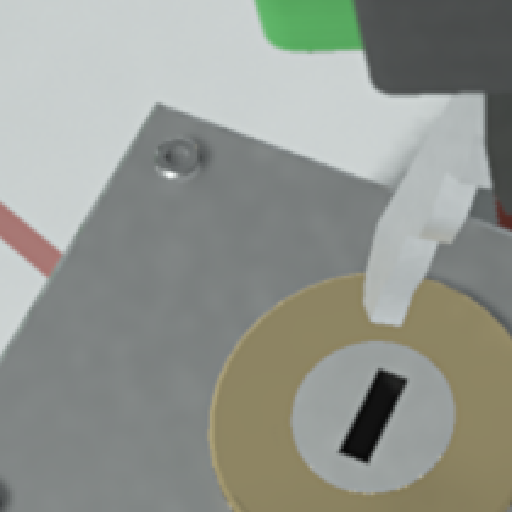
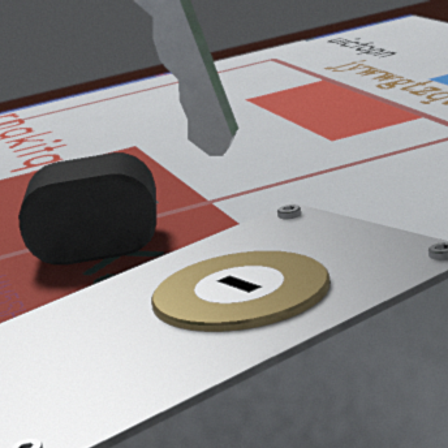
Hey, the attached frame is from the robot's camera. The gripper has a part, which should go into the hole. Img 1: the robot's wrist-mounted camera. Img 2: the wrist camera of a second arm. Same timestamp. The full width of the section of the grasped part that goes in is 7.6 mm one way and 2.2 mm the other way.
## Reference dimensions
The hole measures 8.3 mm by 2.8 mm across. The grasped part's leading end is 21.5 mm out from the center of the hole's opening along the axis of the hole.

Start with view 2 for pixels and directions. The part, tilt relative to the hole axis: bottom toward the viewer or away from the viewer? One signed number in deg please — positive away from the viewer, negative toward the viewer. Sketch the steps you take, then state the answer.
If it were straight, the part would be seen about 74° from end-on
It's seen about 62° from end-on
Its top leans 74 - 62 = 12° toward the viewer, so its bottom points away from the viewer
Final answer: 12
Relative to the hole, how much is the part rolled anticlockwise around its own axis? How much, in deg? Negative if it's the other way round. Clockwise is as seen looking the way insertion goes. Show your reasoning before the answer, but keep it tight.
Across its bottom, its midline runs from (213, 151) to (226, 151)
Matched to the hole, that would run from (214, 150) to (224, 153)
So it's rolled about 21° anticlockwise
Final answer: 21
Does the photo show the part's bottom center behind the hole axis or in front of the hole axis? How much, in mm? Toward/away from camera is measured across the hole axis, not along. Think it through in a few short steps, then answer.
View 2: bottom at (219, 151), hole at (239, 284)
View 1: bottom at (379, 290), hole at (373, 415)
Let g be the gap along the axis, d the offset away from view 2's camera, and s the offset to the right in view 2
s ≈ 0.1 mm
In view 2 it looks 19.0 mm out along the axis: 0.92 g + 0.38 d = 19.0
In view 1 it looks 2.0 mm across the axis (right is positive): -0.94 d - 0.35 s = 2.0
Solving: g = 21.5 mm, d = -2.2 mm
Final answer: 2.2 mm in front
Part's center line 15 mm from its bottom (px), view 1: (433, 204)
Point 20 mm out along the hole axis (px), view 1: (355, 313)
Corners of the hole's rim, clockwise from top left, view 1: (378, 367), (409, 379), (368, 465), (337, 453)
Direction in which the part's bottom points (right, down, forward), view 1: [-0.34, 0.39, 0.86]
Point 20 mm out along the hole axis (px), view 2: (220, 157)
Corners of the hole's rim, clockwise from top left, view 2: (215, 281), (229, 275), (263, 286), (249, 293)
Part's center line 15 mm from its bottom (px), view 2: (183, 59)
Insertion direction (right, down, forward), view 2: [0.17, 0.88, 0.44]
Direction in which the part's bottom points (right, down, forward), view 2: [0.36, 0.71, 0.60]
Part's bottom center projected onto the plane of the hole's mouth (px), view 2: (240, 289)
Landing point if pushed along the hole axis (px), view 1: (395, 402)
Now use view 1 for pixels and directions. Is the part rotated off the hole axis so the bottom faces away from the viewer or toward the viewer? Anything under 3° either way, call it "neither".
Away
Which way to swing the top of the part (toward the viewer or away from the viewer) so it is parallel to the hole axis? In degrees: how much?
6° away
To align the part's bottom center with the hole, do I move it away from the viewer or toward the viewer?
Toward
